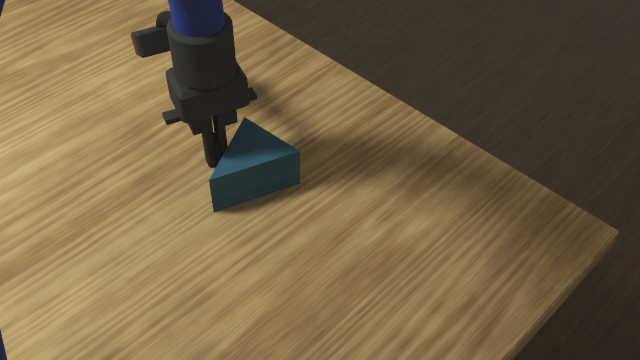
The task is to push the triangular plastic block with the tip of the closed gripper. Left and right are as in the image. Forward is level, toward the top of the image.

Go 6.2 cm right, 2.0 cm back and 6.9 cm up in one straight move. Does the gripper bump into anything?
Yes
